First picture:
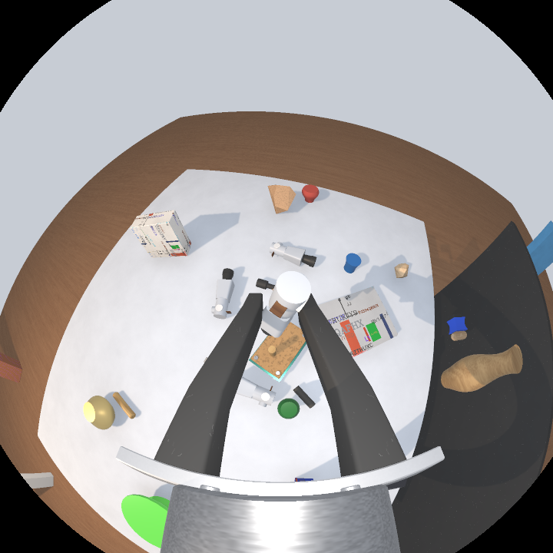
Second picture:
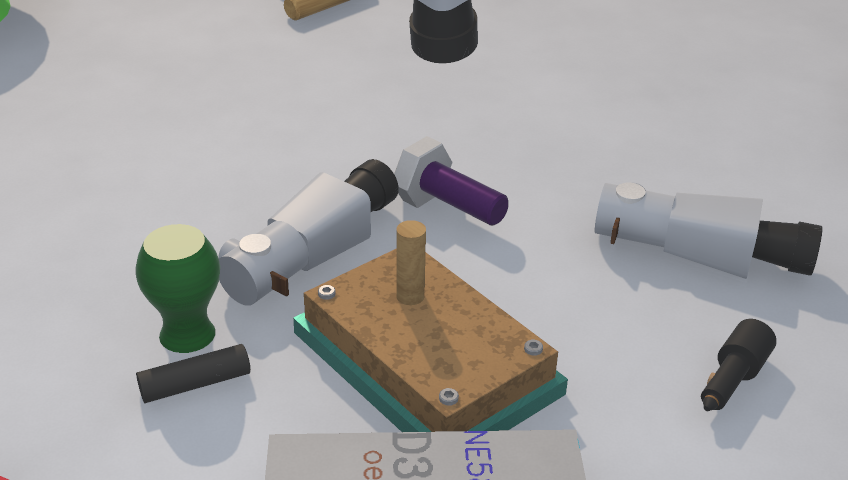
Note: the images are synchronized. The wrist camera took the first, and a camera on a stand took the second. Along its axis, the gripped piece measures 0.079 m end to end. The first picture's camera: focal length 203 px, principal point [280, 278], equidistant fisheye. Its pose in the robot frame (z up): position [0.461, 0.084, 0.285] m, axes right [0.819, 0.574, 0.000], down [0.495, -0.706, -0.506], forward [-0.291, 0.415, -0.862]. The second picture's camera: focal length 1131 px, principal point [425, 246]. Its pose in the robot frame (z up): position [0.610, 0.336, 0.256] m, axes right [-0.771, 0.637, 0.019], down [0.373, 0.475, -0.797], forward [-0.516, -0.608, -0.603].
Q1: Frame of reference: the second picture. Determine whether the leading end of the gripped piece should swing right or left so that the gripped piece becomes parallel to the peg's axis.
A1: Left

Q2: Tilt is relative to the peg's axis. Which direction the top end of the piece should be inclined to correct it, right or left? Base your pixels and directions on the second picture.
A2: It should be inclined to the right.

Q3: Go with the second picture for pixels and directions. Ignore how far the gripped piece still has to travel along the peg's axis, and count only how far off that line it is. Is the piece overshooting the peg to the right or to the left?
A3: right

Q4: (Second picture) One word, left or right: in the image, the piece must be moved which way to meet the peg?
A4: left

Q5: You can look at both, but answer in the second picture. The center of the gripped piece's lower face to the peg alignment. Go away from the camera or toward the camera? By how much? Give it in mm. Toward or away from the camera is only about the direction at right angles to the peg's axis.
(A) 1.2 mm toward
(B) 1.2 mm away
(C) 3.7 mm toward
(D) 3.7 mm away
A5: D

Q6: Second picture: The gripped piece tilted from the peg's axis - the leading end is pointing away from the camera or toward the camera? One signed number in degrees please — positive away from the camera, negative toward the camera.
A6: 11

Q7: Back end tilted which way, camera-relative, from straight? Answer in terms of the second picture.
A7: Toward the camera.
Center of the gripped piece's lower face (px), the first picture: [270, 325]
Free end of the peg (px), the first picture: [271, 349]
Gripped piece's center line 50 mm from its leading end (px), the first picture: [282, 306]
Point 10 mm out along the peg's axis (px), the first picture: [271, 347]
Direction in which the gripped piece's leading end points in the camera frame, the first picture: [-0.20, 0.48, 0.86]
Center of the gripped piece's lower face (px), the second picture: [444, 42]
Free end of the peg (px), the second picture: [411, 228]
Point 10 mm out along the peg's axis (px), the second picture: [411, 202]
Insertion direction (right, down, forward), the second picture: [-0.02, 0.80, 0.60]
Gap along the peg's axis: 66.7 mm
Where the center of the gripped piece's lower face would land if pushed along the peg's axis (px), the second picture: [438, 236]
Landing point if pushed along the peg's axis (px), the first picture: [273, 341]

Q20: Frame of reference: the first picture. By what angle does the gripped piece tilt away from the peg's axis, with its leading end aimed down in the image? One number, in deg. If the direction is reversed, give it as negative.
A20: -1

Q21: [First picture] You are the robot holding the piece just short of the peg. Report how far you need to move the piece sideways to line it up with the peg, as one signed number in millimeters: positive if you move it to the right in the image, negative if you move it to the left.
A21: -1.4 mm

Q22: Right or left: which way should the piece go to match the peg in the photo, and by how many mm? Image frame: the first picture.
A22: Left, 1.4 mm
